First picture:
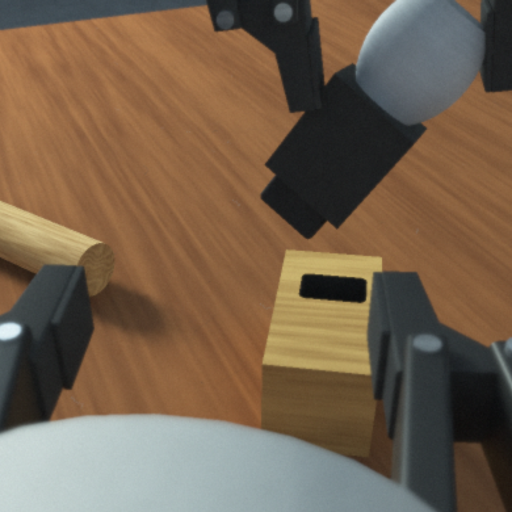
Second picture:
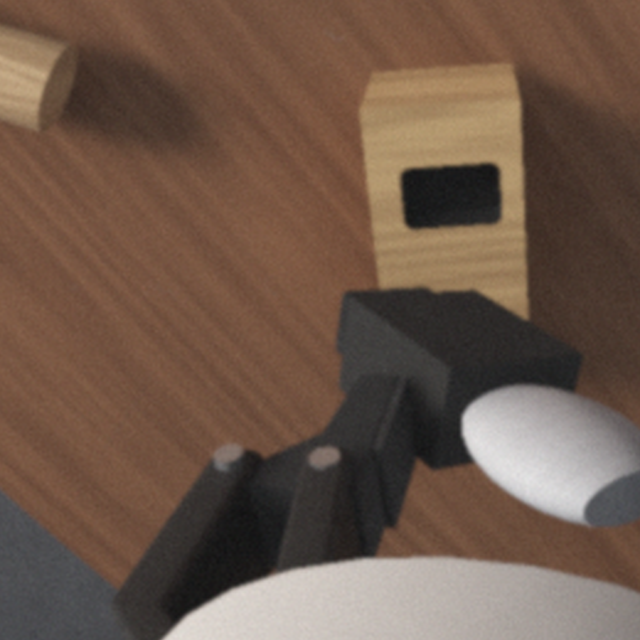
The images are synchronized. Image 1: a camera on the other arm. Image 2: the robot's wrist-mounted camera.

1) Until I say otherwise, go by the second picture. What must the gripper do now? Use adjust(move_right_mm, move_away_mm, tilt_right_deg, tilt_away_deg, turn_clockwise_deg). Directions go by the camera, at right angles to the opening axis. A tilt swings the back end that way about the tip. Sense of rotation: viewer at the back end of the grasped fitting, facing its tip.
adjust(13.0, -14.2, -33, 6, -17)
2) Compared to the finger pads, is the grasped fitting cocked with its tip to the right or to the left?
Left
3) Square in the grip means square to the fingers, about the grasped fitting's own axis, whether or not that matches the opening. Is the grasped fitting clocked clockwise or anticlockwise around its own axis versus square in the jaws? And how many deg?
17° clockwise
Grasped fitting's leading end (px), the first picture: (290, 212)
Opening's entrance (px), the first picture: (333, 287)
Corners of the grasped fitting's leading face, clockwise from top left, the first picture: (259, 197), (273, 186), (319, 227), (307, 240)
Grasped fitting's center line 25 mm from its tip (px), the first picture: (339, 153)
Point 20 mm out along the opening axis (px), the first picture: (337, 238)
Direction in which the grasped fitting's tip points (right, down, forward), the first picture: [-0.53, 0.62, 0.58]
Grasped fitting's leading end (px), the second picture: (381, 317)
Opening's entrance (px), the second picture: (451, 196)
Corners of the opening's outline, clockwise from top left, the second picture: (398, 168), (500, 161), (503, 224), (404, 230)
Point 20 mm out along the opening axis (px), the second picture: (451, 230)
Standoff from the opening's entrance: 0.035 m
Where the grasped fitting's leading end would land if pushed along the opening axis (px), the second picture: (391, 247)
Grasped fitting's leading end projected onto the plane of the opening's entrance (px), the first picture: (286, 303)
